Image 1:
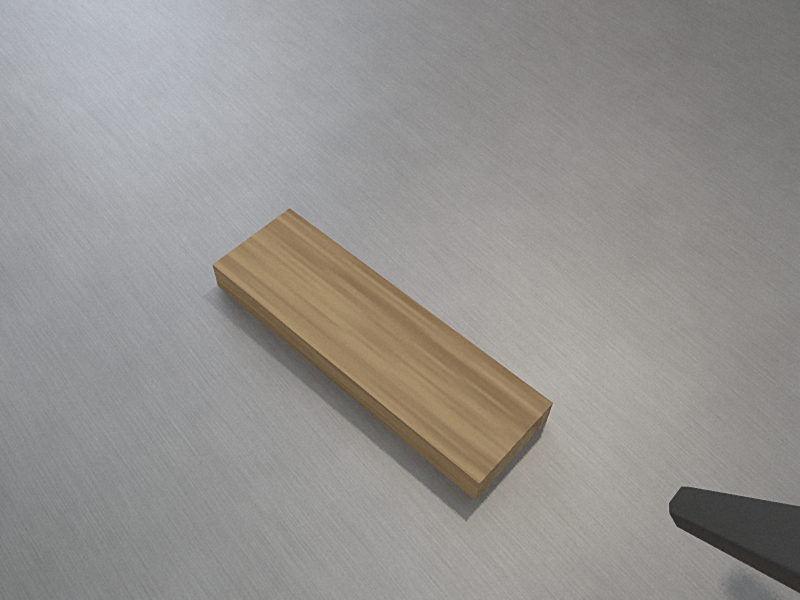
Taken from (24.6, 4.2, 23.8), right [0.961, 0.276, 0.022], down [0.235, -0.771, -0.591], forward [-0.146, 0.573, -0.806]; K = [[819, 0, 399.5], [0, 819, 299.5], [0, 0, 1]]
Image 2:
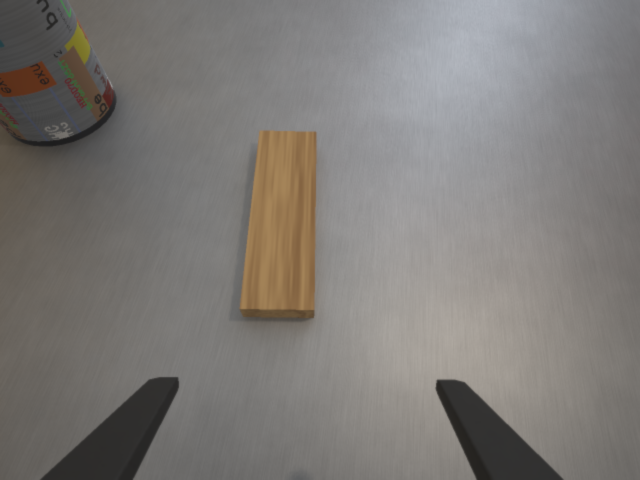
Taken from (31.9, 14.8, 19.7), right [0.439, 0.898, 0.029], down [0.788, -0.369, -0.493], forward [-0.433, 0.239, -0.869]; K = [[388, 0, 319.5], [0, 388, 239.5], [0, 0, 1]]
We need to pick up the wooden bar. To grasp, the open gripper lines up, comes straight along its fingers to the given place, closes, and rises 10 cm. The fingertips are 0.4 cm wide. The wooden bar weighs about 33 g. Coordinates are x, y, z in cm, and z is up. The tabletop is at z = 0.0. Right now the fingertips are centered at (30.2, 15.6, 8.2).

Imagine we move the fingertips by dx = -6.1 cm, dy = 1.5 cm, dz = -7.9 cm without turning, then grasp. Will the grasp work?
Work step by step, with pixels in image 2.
Open fingertips: (216, 287) and (351, 289)
Their height above the table: 0.3 cm
Way in: clear.
The fingers overlap it by 1.5 cm from their tips.
Width at the pads: 3.6 cm
Once gripped, the pads press on it head-on.
Weight: about 33 g
Center of mass: (283, 214)
The pads can hold that.
Answer: Yes.

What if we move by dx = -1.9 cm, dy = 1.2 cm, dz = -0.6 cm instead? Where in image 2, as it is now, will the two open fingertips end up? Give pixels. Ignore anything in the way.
(205, 312) and (428, 315)

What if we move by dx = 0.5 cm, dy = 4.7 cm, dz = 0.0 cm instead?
(336, 327) and (572, 330)

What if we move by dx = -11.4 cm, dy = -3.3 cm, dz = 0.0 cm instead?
(11, 140) and (200, 145)

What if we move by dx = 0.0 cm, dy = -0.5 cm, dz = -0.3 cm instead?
(166, 391) and (419, 393)
